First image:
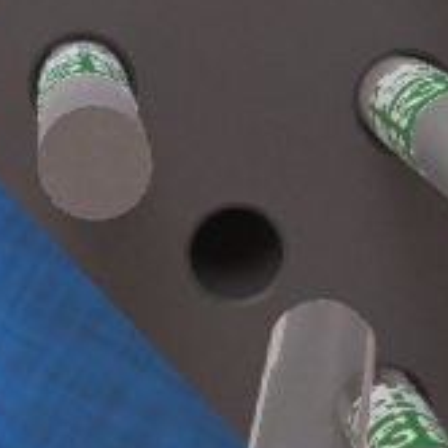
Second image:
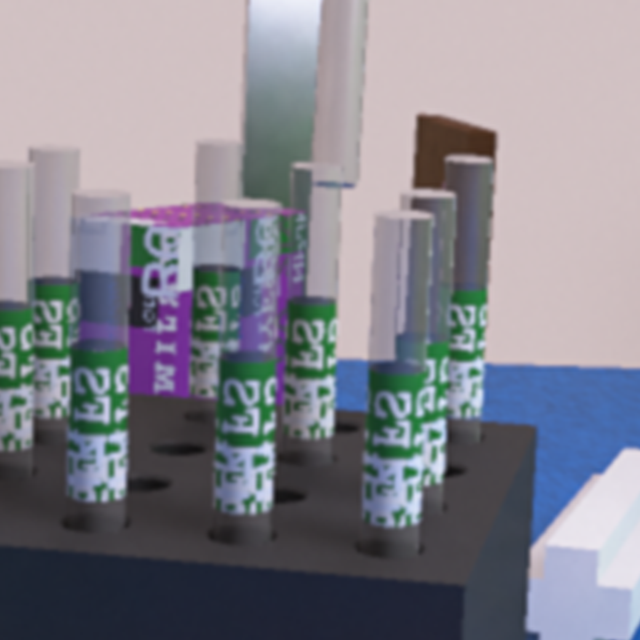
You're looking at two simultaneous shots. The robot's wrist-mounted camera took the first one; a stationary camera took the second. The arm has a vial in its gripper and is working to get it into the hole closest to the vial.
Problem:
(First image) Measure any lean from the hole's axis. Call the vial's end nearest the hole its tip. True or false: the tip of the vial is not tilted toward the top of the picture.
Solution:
False
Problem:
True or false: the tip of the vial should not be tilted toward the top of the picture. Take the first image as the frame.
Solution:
True
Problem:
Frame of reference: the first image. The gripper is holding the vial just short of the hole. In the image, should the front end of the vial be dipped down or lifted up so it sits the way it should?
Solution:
down
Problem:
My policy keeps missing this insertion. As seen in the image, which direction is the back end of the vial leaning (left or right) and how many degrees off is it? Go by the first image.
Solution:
Left, 11 degrees
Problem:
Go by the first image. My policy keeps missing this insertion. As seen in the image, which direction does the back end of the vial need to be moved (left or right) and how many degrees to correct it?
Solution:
Right, 11 degrees
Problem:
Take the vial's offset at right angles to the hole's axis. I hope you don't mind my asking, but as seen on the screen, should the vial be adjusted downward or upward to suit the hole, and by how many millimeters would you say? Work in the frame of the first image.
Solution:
Downward, 1.3 mm
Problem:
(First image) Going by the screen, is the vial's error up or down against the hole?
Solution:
The error is up on the screen.
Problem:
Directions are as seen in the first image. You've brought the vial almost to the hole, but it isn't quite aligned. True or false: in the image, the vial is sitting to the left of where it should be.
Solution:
False
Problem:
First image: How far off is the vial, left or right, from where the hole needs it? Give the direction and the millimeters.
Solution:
2.9 mm right
